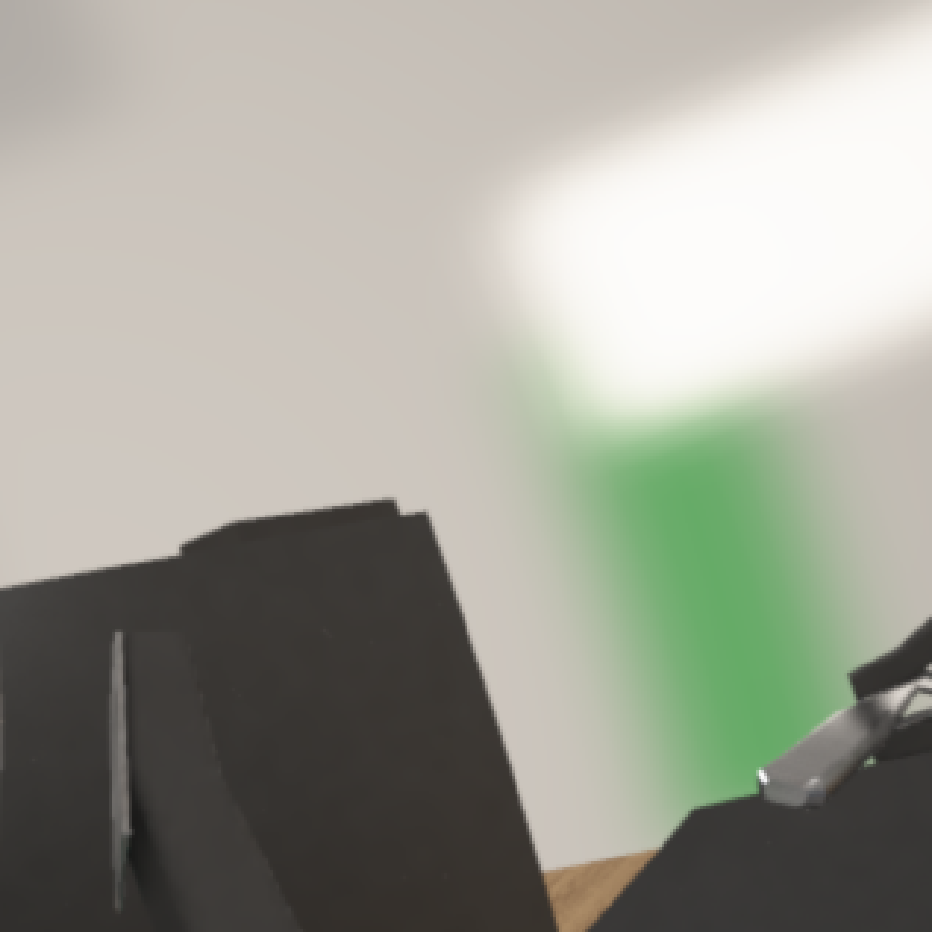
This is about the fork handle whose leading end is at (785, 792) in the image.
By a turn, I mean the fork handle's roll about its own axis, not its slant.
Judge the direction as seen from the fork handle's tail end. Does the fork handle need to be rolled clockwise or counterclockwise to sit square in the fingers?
clockwise
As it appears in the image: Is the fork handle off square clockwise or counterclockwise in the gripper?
clockwise
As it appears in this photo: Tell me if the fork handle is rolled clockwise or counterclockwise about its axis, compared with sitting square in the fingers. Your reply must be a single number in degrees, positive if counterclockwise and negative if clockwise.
-28
